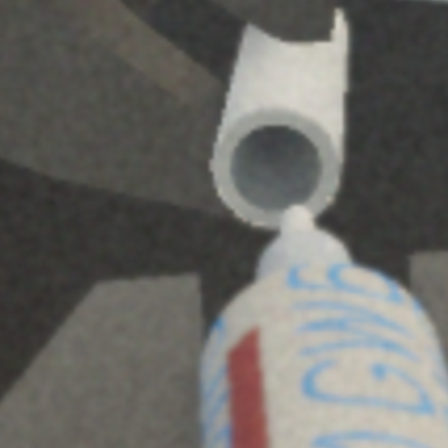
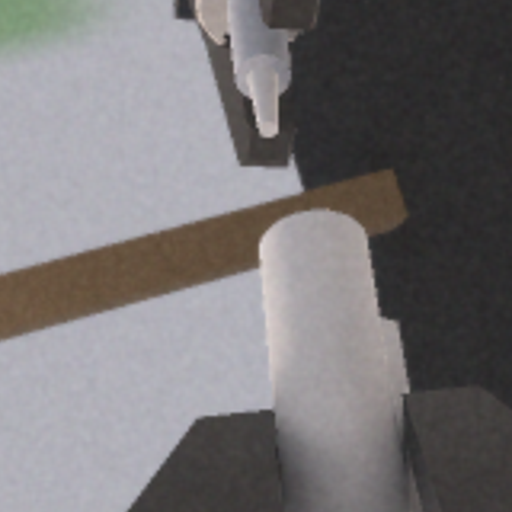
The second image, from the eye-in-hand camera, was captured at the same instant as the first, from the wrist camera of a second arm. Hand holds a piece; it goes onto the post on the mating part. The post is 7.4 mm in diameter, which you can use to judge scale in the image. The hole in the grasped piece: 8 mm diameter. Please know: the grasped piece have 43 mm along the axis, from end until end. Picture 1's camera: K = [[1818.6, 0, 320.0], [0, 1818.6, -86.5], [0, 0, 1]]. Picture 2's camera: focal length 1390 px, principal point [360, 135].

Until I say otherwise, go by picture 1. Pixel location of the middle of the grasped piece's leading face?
[276, 168]
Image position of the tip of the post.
[296, 219]
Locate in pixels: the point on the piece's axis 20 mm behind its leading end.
[286, 98]
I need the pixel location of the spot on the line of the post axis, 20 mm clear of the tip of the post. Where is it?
[281, 131]
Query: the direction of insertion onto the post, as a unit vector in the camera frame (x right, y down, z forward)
[0.08, 0.22, -0.97]
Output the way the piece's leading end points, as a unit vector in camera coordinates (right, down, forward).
[-0.03, 0.21, -0.98]
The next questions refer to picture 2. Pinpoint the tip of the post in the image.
[268, 129]
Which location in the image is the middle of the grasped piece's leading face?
[313, 244]
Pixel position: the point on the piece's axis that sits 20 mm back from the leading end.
[334, 407]
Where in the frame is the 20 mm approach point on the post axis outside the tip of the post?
[281, 251]
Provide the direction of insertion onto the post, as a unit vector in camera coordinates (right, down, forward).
[-0.12, -0.63, 0.77]
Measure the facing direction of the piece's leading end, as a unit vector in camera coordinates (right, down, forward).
[-0.12, -0.71, 0.70]
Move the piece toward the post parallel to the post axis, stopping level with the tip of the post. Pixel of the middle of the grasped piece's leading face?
[297, 126]
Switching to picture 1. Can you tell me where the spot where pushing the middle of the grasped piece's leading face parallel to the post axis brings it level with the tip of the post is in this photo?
[289, 259]
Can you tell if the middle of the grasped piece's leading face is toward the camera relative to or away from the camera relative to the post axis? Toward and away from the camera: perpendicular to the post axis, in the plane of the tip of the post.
Away
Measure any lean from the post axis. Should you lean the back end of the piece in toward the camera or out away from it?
toward
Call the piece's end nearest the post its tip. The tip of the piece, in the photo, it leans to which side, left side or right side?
left
